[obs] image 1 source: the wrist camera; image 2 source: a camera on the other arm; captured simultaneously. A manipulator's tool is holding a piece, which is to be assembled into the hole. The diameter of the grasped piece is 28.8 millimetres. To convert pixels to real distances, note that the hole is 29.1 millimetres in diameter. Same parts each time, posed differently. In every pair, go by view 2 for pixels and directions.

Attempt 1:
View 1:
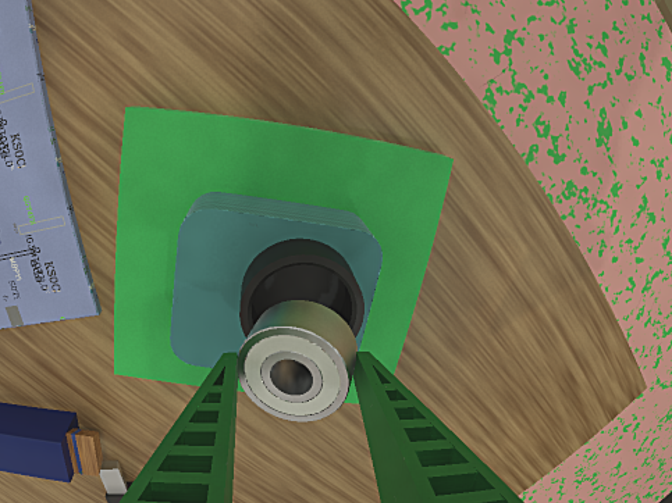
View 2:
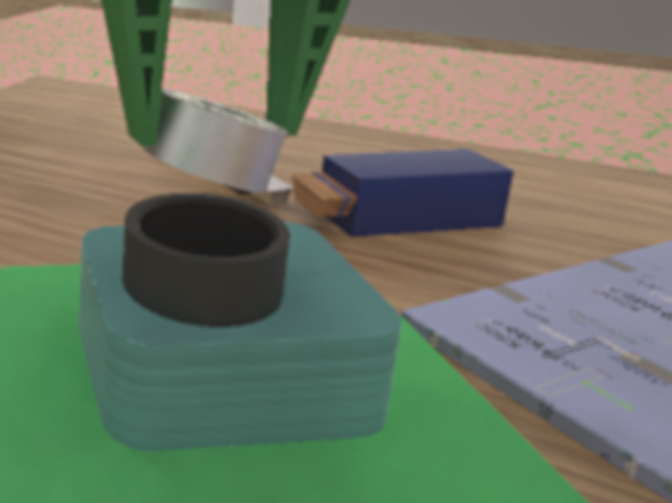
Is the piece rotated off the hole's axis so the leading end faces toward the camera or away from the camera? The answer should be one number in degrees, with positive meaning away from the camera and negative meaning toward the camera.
-11.5
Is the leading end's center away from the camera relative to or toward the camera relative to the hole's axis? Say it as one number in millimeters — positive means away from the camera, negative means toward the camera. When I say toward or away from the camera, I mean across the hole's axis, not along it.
4.0
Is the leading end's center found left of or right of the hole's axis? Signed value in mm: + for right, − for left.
-1.6

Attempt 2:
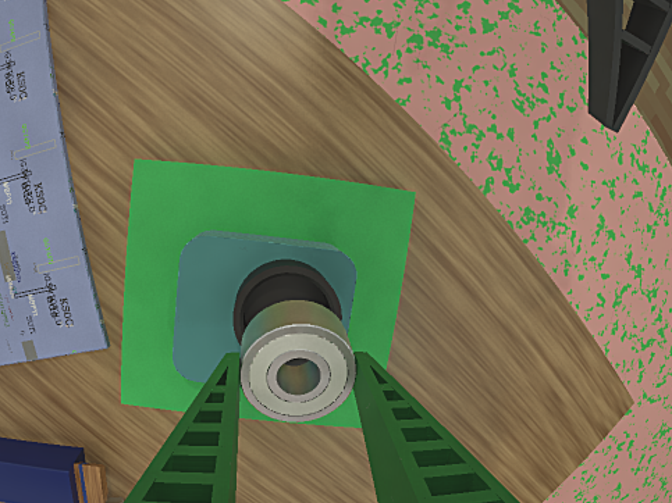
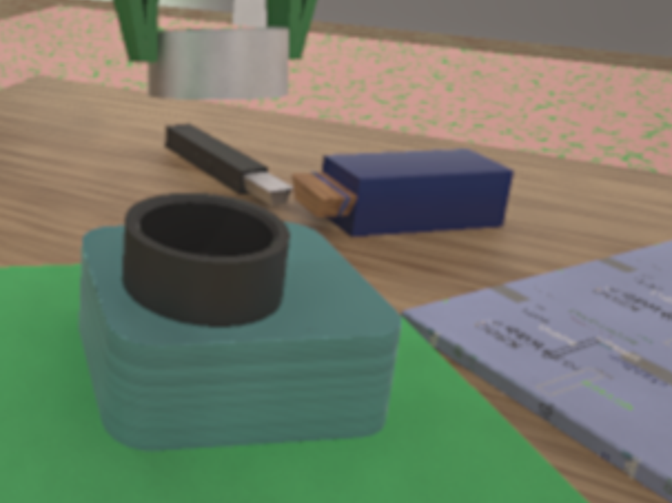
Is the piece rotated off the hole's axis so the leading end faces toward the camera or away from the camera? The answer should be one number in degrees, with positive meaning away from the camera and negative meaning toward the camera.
-10.8
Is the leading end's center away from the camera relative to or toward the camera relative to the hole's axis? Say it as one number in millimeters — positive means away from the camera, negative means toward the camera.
0.0
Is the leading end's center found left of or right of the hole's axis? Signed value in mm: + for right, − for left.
0.1

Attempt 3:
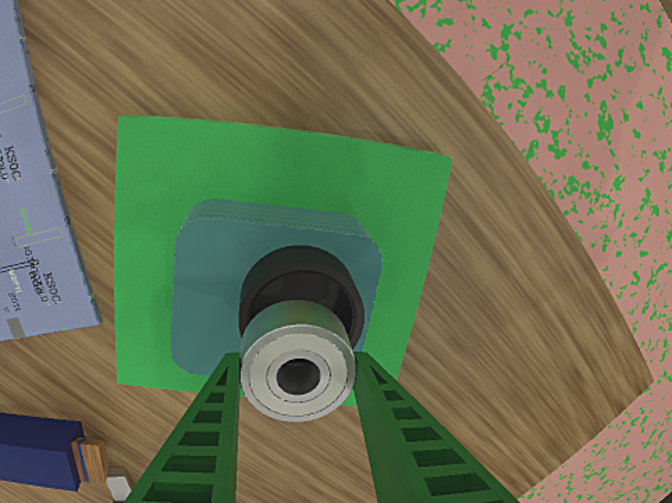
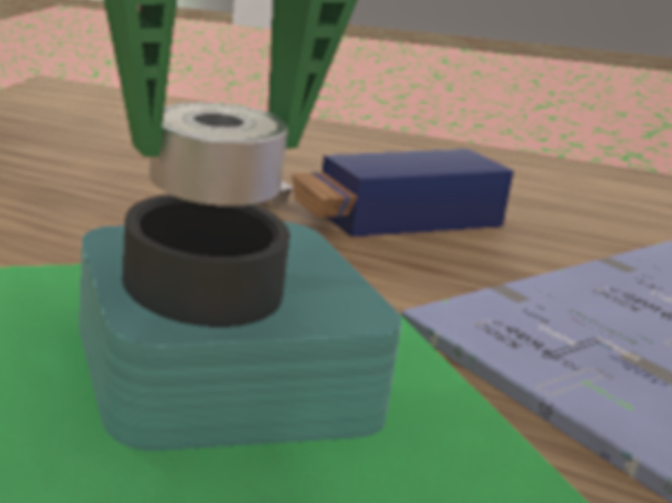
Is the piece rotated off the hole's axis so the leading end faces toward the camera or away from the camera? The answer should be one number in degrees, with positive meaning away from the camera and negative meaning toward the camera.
0.0
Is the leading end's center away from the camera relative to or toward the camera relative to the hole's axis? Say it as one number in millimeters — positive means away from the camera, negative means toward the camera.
4.0
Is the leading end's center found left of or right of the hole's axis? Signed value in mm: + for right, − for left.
0.9

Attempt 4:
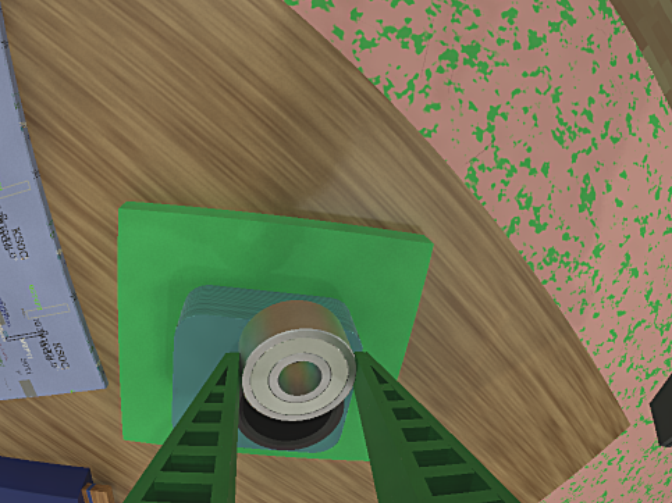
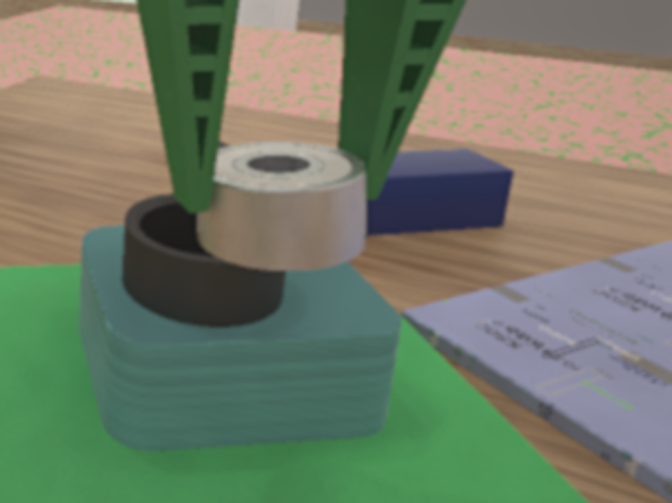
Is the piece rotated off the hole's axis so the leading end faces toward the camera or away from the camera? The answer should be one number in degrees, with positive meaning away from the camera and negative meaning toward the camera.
-2.0
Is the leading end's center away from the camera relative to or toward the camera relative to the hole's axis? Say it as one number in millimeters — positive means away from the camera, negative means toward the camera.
-25.5
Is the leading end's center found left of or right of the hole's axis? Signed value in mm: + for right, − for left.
14.2

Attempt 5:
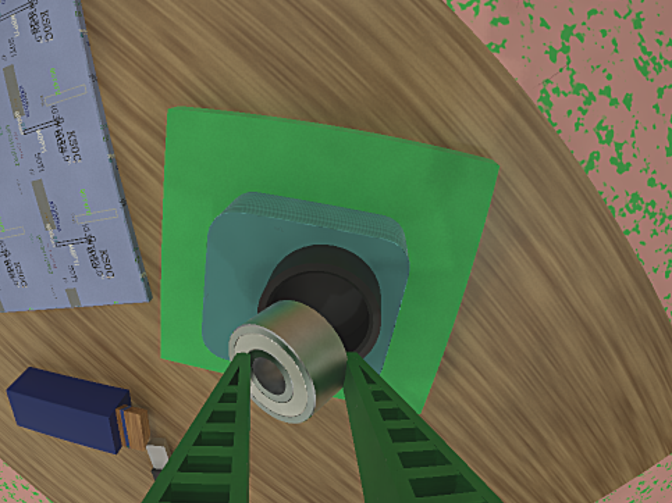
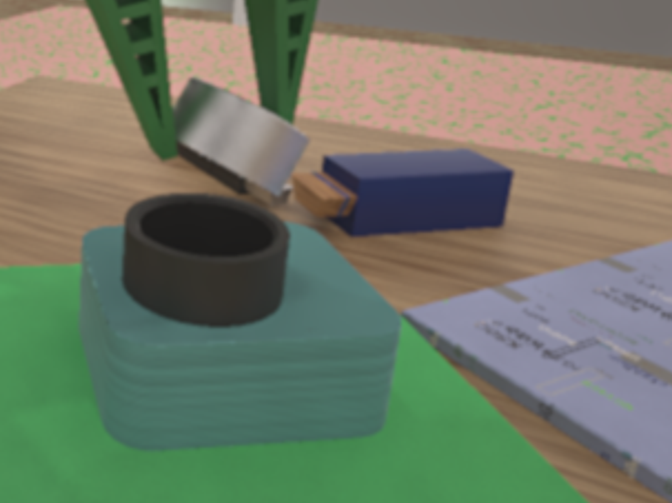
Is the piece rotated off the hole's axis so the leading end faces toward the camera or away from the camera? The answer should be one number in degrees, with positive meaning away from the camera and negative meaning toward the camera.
-19.9
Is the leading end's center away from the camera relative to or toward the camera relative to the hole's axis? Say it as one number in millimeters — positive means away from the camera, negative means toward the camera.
2.1
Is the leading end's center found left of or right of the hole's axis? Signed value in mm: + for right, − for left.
1.5

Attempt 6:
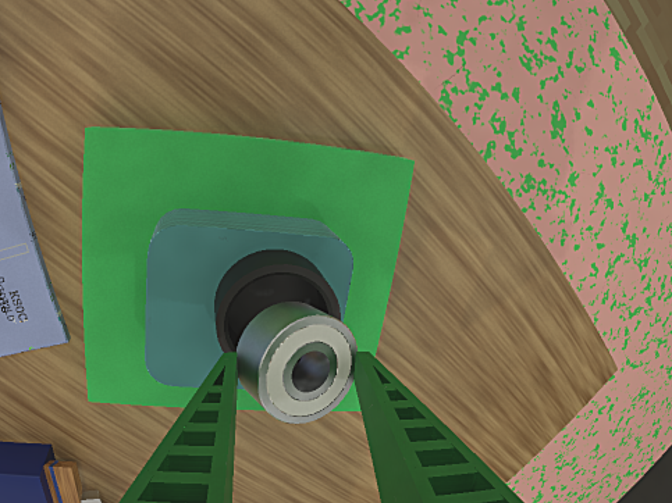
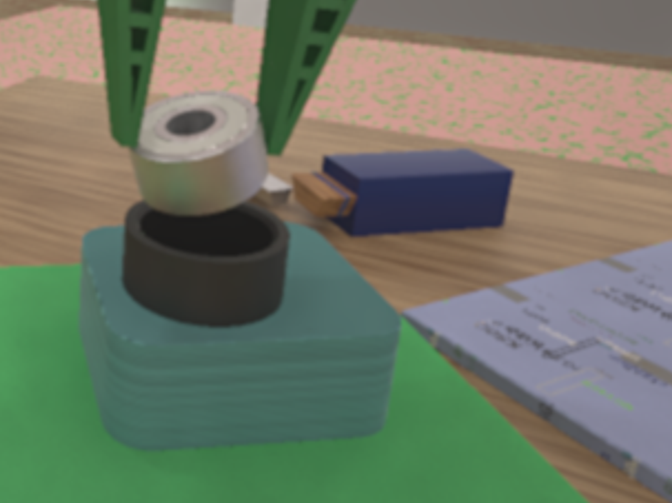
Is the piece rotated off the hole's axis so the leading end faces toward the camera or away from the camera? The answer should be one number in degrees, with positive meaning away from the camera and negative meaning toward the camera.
13.9
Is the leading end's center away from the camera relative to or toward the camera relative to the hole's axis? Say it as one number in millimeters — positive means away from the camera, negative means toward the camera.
3.4
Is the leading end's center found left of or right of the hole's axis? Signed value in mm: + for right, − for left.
-1.7
